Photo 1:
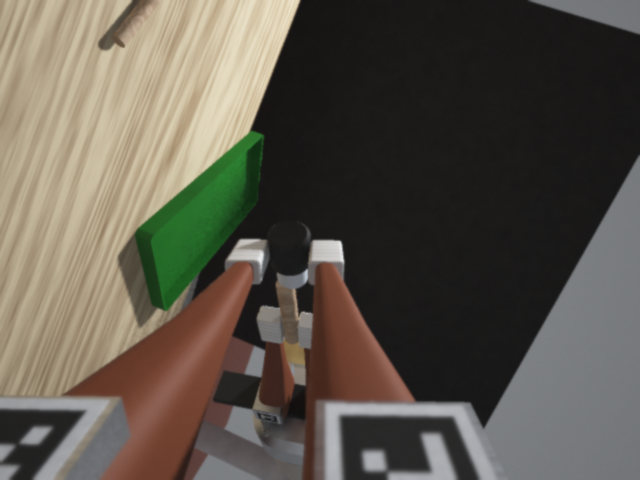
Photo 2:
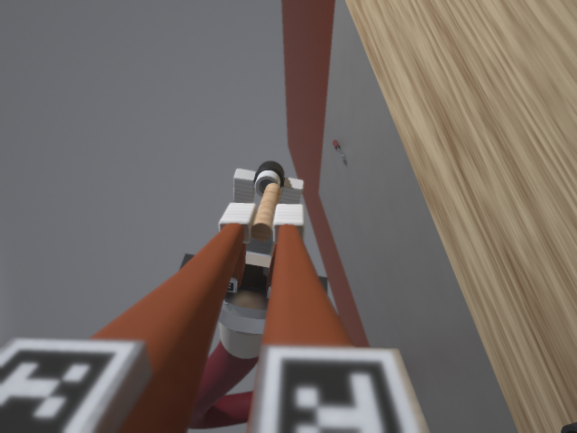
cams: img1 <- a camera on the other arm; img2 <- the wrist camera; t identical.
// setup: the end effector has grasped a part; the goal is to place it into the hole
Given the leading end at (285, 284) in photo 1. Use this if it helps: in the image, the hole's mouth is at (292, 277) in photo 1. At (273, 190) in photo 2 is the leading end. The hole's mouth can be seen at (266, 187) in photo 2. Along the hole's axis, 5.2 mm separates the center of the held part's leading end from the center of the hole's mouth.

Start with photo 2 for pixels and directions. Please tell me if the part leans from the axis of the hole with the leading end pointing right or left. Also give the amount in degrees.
right, 1 deg
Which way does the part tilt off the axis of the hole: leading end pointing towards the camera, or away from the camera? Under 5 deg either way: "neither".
neither
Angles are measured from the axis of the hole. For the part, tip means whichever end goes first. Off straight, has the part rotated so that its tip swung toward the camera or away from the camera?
Toward the camera
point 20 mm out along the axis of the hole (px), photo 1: (295, 306)
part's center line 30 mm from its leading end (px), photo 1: (291, 326)
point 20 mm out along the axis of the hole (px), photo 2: (262, 202)
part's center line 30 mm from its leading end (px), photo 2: (264, 220)
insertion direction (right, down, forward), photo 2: [0.03, -0.39, 0.92]
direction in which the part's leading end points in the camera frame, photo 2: [0.06, -0.44, 0.89]
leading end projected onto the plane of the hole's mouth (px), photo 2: (274, 187)
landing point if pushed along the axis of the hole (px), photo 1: (284, 275)
